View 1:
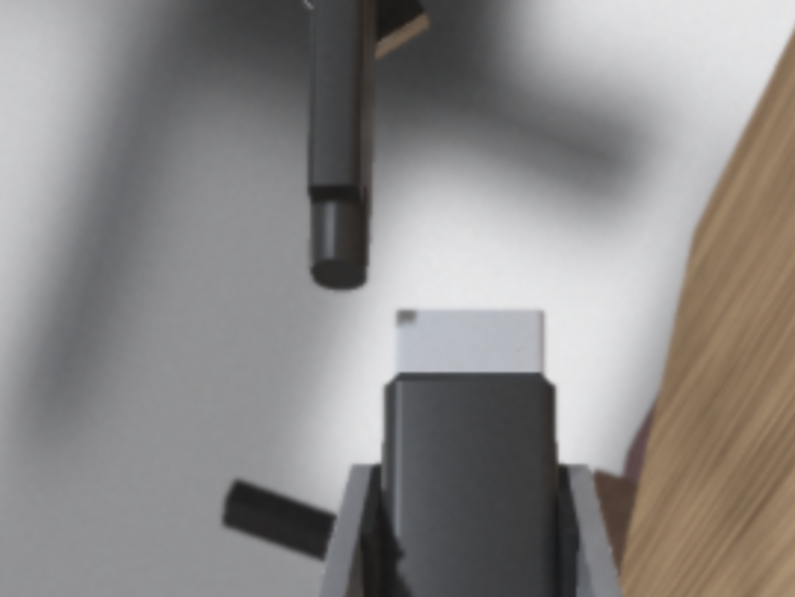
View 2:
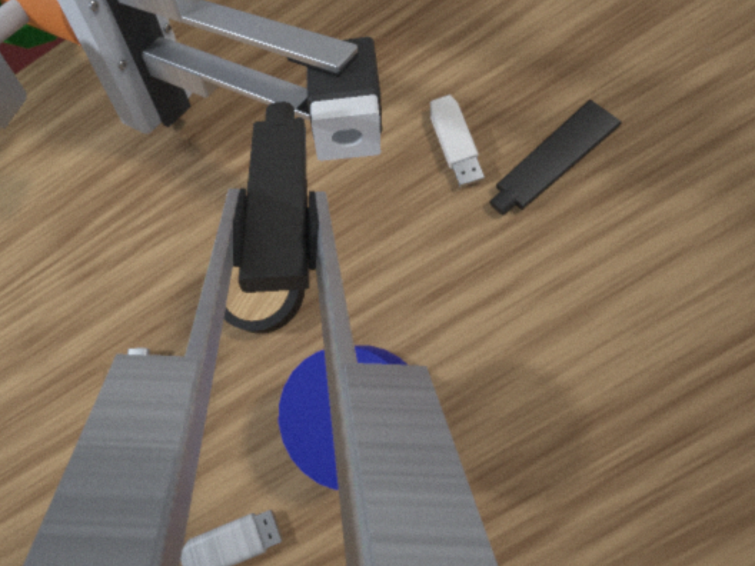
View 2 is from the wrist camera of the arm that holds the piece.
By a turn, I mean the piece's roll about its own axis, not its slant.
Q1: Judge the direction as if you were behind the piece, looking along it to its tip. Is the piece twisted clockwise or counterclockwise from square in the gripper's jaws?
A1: counterclockwise
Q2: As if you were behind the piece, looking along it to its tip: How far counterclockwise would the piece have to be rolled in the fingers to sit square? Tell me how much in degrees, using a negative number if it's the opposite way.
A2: -10
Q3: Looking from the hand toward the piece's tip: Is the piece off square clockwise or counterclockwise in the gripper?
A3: counterclockwise
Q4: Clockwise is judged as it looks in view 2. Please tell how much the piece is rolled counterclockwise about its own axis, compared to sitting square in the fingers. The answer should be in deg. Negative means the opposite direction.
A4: 10
